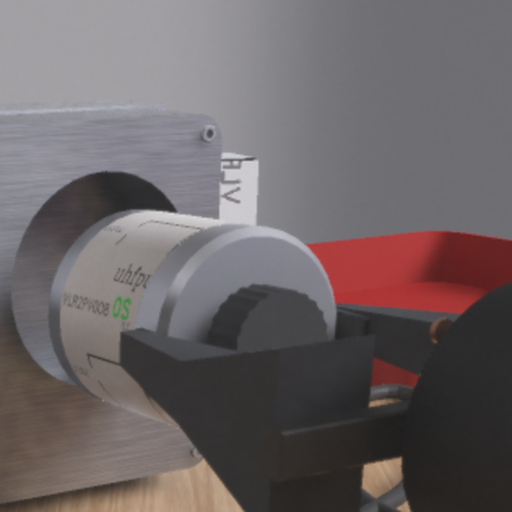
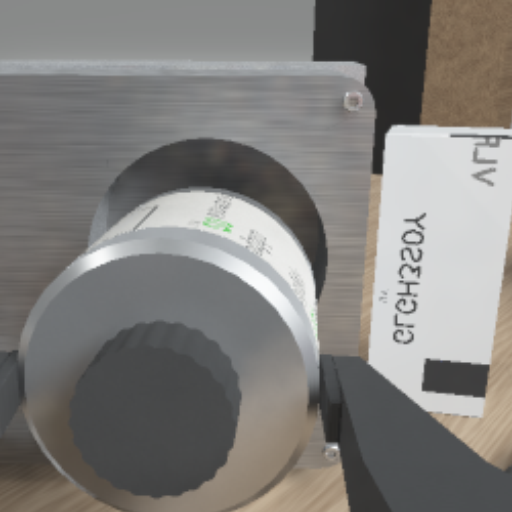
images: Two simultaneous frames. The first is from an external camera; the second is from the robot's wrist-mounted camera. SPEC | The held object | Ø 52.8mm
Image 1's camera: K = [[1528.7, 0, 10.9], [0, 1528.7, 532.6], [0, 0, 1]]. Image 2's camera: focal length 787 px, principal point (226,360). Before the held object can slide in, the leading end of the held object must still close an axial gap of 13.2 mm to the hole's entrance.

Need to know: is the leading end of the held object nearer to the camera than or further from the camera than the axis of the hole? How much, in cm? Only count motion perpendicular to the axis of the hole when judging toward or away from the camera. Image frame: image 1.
Further, 0.15 cm

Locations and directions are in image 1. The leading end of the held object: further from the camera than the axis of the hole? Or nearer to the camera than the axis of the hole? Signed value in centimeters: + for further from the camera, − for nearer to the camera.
0.15

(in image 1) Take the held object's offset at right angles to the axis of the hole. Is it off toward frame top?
No

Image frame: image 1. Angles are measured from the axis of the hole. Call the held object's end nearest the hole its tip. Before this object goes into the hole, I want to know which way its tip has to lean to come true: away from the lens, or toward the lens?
Toward the lens

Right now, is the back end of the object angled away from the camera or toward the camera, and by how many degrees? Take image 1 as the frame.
Toward the camera, 4 degrees

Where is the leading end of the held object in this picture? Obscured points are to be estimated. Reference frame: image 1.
(130,307)

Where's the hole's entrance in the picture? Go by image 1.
(104,281)

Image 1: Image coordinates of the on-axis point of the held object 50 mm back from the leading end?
(234,334)

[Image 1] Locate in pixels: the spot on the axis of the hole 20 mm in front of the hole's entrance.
(145,292)

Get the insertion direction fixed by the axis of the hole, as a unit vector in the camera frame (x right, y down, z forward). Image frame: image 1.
[-0.50, -0.28, 0.82]

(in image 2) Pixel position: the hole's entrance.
(207,261)

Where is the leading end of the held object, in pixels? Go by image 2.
(204,297)

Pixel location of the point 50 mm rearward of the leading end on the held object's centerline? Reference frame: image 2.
(171,376)

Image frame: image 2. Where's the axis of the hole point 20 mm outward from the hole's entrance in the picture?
(203,285)

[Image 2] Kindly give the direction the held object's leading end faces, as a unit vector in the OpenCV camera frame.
[0.09, -0.36, 0.93]

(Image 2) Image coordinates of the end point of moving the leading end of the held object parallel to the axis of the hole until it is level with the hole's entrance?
(207,281)

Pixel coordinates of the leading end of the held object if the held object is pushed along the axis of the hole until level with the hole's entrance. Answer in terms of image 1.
(103,299)
